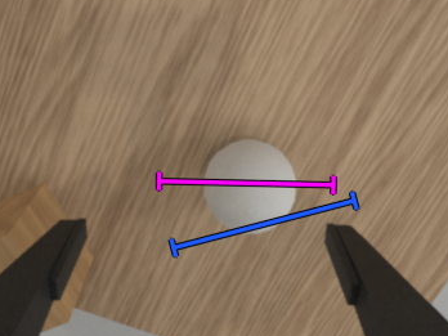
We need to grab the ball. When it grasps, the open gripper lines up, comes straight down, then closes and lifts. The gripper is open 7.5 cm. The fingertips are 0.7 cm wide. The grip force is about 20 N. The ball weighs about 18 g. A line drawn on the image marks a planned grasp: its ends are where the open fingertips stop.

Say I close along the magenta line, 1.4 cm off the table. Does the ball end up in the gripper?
Yes.
